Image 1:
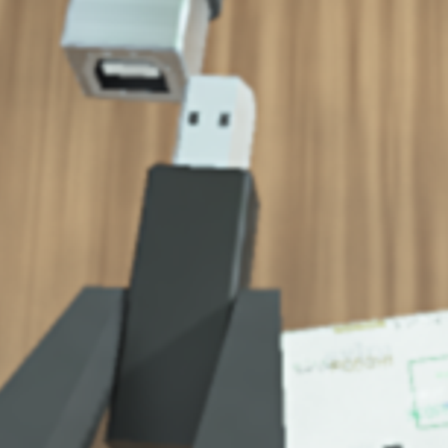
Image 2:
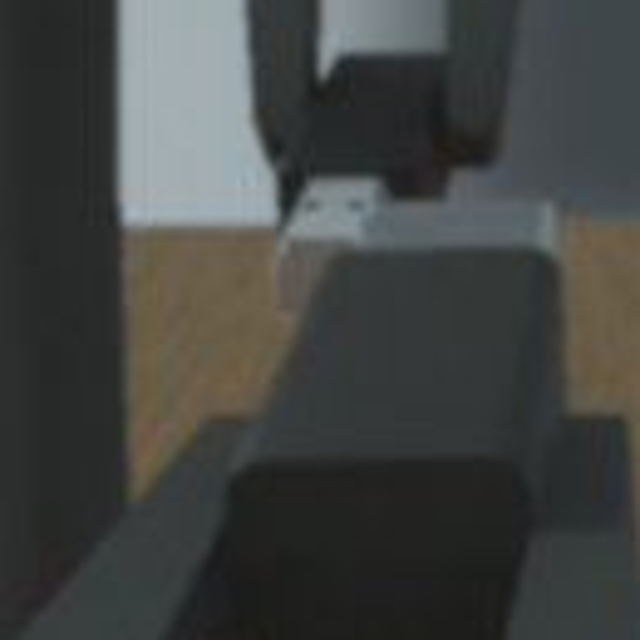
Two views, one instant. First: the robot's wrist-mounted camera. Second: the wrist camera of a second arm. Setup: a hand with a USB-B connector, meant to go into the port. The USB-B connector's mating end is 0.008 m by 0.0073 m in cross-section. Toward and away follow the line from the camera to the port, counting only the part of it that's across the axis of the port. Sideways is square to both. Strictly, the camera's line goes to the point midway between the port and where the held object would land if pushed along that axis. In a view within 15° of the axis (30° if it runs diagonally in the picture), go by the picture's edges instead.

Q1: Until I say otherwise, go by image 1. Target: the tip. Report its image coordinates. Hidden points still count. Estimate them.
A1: (218, 90)
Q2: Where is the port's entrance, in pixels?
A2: (130, 75)
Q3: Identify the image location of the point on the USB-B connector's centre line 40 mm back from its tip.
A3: (171, 427)
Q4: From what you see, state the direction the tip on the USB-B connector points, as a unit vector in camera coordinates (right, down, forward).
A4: [0.06, -0.90, 0.44]
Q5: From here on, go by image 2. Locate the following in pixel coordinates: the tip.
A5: (325, 277)
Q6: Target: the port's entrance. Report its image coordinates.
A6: (463, 281)
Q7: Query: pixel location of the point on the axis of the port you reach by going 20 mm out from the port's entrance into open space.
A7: (488, 188)
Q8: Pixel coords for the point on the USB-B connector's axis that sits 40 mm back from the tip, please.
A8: (395, 110)
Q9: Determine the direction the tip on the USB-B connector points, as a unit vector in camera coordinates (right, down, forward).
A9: [0.04, 0.33, -0.94]
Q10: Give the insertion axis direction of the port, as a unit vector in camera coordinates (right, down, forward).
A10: [0.04, 0.33, -0.94]
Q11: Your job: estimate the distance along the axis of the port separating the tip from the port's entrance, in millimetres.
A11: 1.3 mm
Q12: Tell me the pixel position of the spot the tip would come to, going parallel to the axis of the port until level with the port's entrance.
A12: (322, 283)
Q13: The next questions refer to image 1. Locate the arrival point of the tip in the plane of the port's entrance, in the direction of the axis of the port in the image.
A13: (220, 81)
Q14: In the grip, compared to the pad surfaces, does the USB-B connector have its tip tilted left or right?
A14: right
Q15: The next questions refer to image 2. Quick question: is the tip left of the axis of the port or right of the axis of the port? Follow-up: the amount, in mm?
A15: left, 10.0 mm
